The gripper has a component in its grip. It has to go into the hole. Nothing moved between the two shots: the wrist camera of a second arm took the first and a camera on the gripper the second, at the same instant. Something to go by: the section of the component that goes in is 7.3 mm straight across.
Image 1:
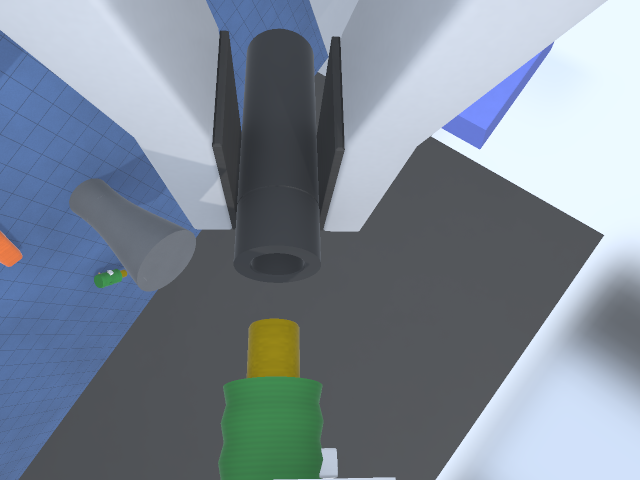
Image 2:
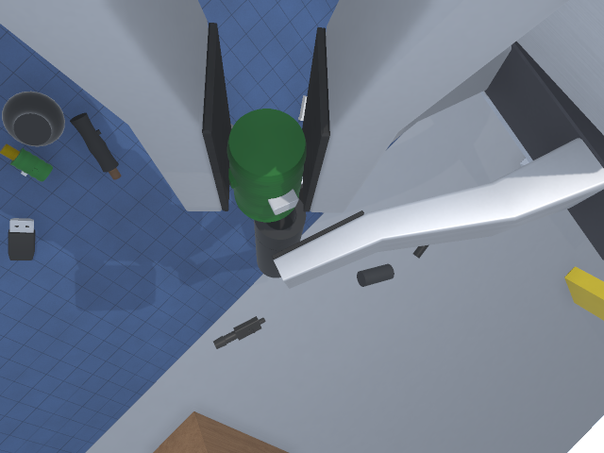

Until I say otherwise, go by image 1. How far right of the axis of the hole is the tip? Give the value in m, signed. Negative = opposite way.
-0.0004
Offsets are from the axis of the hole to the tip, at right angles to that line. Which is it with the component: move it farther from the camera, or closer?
Move it closer to the camera, 3.4 mm.
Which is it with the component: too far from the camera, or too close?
Too far from the camera, 3.4 mm.
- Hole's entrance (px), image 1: (277, 265)
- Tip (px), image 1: (274, 326)
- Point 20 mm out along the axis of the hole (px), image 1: (275, 410)
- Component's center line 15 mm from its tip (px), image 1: (272, 439)
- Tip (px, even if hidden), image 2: (266, 206)
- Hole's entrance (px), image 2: (279, 214)
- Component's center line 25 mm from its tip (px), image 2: (267, 153)
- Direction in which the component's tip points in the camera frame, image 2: [-0.08, 0.32, 0.94]
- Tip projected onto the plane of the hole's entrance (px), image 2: (266, 218)
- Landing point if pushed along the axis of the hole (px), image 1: (275, 275)
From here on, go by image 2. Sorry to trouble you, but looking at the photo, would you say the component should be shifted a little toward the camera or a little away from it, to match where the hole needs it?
away
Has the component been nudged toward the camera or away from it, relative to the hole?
Toward it
